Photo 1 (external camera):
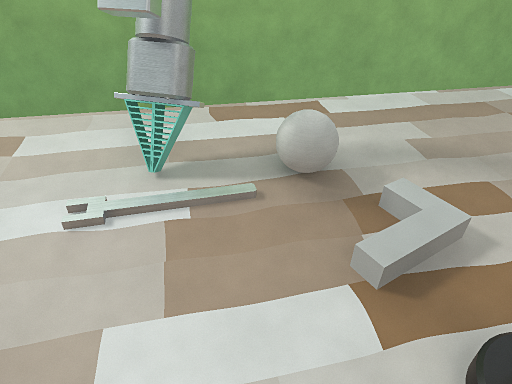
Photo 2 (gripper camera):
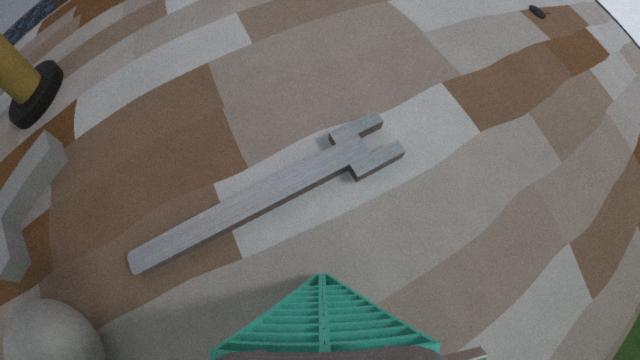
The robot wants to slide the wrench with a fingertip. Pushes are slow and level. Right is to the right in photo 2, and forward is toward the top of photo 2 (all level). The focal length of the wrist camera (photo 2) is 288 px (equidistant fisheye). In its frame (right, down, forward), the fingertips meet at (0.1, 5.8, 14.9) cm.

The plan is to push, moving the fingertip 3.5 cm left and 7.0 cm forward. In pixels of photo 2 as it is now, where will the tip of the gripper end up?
(264, 168)

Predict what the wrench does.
It slides, and turns counterclockwise by about 15° (seen from above).

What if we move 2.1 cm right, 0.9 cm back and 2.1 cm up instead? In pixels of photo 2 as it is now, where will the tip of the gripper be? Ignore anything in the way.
(366, 304)
